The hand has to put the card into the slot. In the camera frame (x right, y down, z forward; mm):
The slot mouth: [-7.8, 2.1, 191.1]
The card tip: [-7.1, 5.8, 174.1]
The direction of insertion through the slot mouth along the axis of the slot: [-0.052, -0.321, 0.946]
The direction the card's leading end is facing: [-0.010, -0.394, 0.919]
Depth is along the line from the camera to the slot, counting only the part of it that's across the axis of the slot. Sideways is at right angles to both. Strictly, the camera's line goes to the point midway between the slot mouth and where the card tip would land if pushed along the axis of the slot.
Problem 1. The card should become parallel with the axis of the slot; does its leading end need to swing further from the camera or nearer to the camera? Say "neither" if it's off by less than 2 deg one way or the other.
Further
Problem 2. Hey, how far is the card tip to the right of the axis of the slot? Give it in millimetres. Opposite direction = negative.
-0.1
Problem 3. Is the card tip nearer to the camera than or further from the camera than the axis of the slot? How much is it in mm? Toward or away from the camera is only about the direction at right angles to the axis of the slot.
2.0 mm nearer
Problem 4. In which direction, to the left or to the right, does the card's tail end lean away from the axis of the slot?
Left
